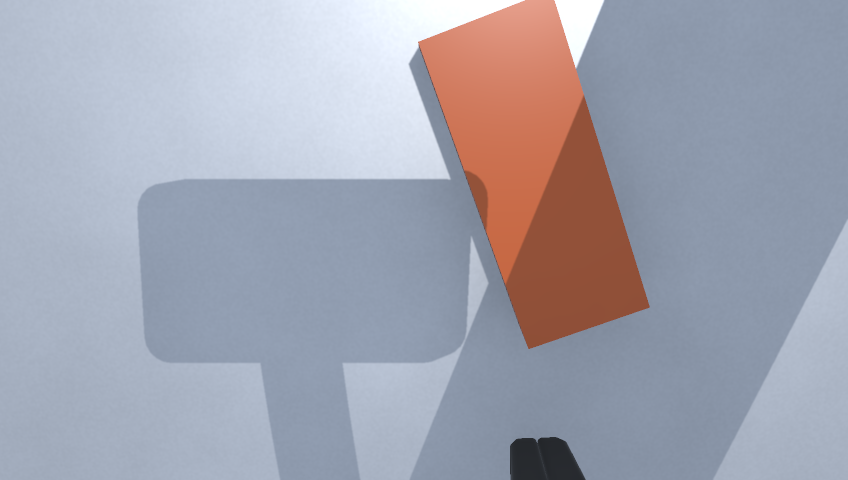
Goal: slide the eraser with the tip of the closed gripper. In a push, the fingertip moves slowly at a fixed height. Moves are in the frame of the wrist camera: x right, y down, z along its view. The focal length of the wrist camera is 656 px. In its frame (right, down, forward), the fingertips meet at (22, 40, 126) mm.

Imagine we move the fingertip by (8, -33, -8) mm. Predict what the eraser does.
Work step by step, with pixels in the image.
The push goes from (536, 449) to (586, 279).
In the image, it goes mostly up.
The center of mass is at (533, 175).
The push's line passes right of the center of mass.
Pushing up, right of the center of mass, turns it counterclockwise.
Answer: It slides, and turns counterclockwise by about 5° (seen from above).

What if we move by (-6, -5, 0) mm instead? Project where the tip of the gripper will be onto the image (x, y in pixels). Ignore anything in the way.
(504, 422)
